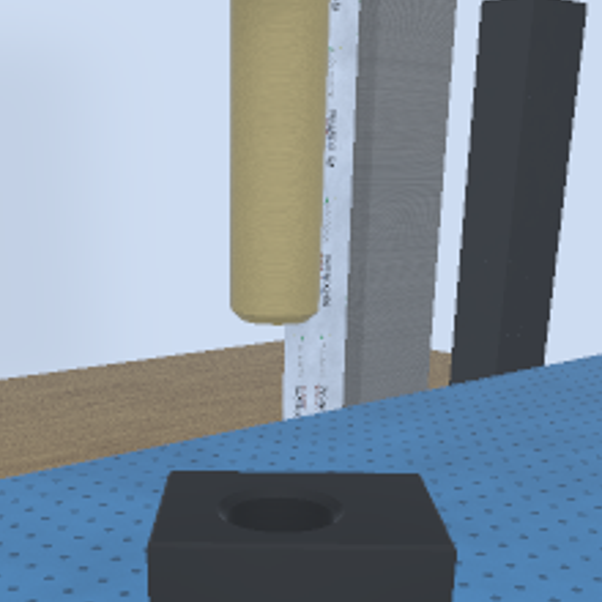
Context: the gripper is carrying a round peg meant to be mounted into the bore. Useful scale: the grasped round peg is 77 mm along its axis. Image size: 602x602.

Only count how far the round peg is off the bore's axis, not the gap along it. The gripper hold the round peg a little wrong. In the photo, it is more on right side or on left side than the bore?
Left side
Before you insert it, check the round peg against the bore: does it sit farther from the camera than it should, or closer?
Farther
